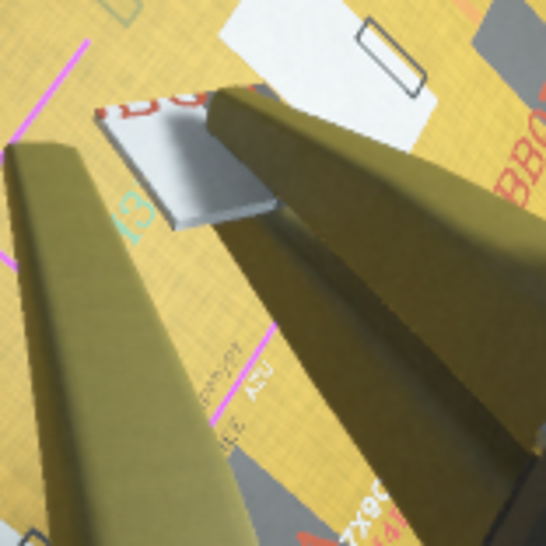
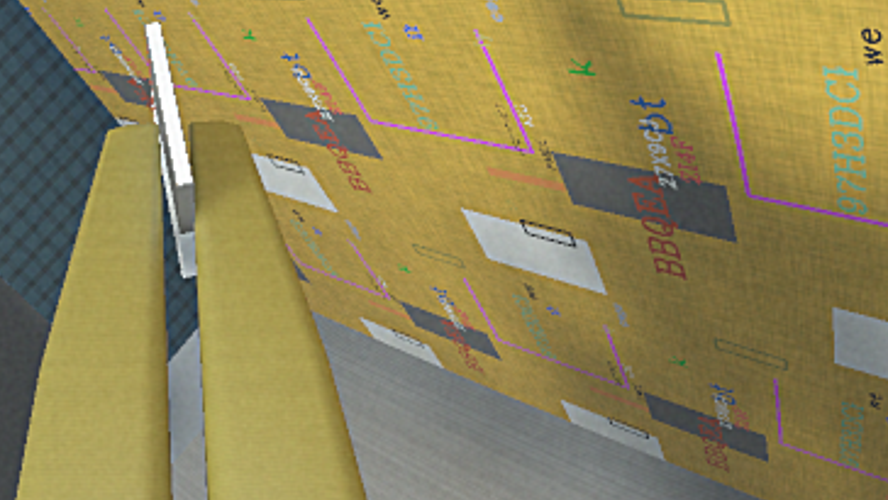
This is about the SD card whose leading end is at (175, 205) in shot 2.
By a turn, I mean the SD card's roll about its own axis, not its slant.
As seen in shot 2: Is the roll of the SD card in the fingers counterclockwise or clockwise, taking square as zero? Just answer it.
counterclockwise

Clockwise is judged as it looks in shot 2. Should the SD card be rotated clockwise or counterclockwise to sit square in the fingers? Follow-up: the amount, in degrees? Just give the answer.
clockwise, 8°

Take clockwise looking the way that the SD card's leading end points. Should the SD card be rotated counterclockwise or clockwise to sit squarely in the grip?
clockwise
